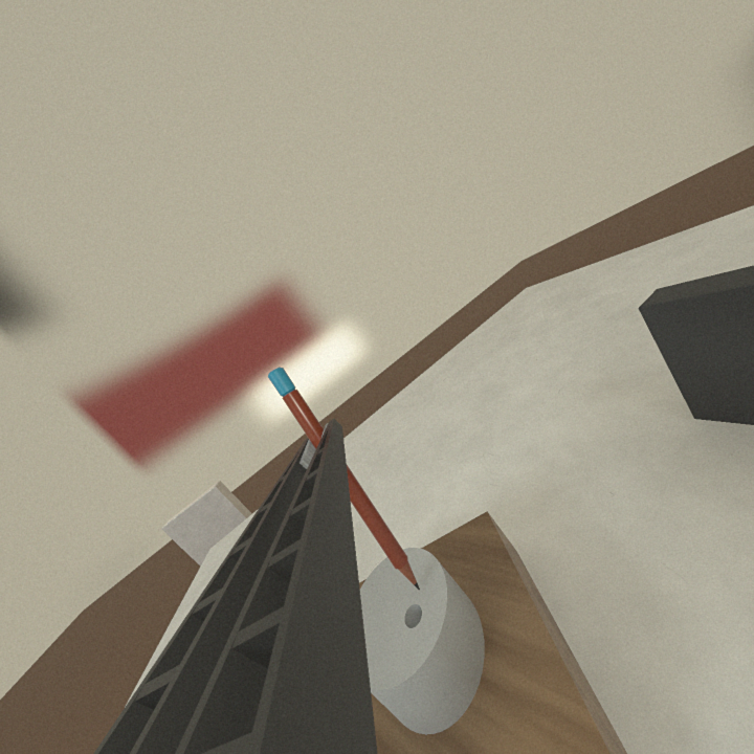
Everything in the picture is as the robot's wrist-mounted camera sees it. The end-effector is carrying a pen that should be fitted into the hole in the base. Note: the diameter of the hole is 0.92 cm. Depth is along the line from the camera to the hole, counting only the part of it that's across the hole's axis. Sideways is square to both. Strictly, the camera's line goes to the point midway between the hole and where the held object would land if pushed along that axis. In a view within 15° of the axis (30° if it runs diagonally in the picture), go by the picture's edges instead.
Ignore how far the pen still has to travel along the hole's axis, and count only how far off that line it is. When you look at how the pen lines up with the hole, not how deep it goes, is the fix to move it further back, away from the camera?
No
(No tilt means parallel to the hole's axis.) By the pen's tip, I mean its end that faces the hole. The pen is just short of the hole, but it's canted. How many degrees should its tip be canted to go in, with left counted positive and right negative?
-7°
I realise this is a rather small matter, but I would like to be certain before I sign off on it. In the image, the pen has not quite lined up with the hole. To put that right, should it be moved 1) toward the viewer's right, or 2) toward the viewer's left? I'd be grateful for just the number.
2
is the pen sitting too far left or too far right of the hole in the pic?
too far right
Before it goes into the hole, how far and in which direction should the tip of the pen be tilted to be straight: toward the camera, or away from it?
5° away from the camera
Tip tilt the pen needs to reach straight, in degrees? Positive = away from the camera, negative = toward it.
+5°
